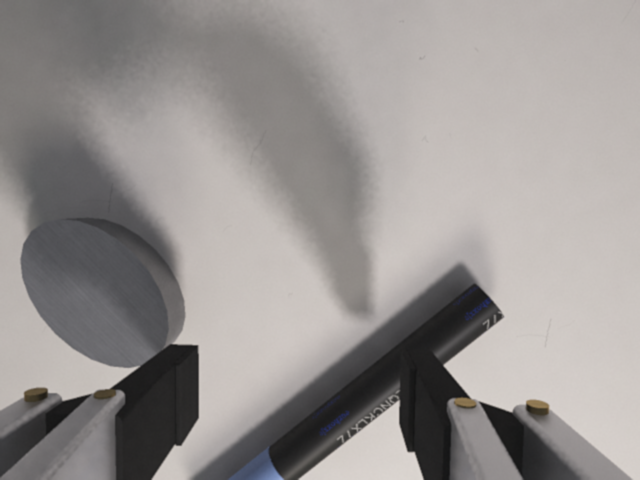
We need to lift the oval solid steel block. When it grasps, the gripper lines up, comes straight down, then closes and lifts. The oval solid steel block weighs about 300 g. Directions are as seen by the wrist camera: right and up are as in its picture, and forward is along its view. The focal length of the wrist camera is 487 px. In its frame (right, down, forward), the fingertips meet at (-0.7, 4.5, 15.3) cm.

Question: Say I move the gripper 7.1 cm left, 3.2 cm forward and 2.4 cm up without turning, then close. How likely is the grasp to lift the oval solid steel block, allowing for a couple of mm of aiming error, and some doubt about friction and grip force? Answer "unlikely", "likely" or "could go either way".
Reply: likely
